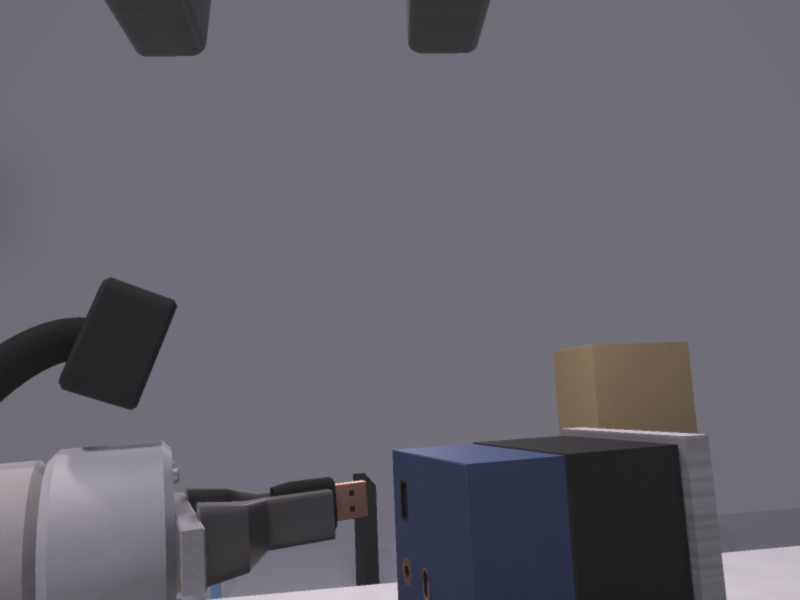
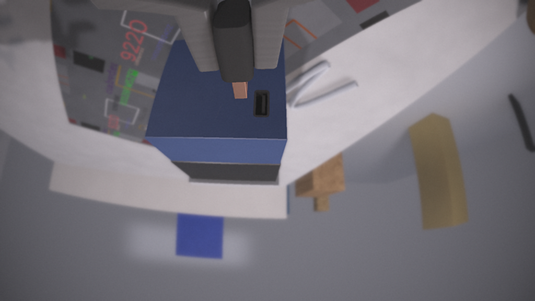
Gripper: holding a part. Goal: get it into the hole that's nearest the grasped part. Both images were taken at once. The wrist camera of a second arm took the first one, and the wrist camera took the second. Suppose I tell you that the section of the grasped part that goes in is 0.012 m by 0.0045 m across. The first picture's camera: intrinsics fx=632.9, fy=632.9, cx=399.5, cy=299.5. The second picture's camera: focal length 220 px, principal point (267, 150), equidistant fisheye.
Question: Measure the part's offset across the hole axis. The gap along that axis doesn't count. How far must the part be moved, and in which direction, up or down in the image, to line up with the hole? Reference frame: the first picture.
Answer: 2.1 mm down

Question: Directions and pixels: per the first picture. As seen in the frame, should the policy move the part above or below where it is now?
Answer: Below

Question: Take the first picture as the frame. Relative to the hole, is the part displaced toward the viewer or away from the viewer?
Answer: Toward the viewer
